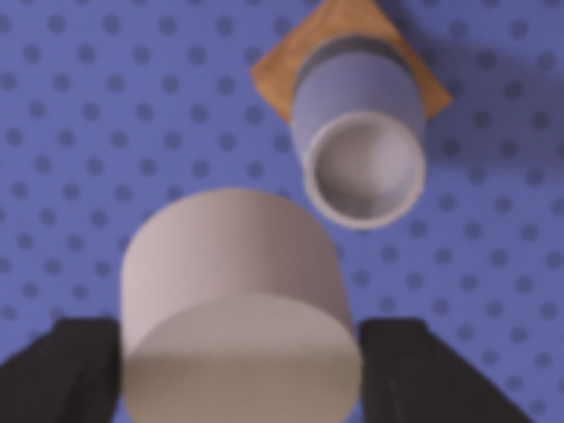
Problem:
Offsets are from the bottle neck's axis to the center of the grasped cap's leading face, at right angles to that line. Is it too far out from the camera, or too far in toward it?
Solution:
Too far in toward the camera, 5 mm.
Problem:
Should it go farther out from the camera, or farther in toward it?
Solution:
Farther out from the camera, 5 mm.
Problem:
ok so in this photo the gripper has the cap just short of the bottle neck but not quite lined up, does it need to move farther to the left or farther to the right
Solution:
farther to the right
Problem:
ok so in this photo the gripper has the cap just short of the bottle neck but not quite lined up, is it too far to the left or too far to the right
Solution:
too far to the left
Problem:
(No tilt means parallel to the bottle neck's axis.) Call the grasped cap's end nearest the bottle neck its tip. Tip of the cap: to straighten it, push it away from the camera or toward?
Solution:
Away
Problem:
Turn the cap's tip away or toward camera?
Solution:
away
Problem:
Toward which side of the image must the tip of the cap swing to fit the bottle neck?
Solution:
Right
